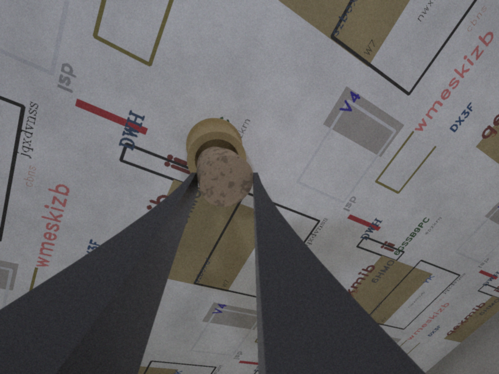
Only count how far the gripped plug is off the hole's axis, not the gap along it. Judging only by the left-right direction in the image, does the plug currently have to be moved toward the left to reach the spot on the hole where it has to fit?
No

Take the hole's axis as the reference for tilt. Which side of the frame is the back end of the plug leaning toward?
Right
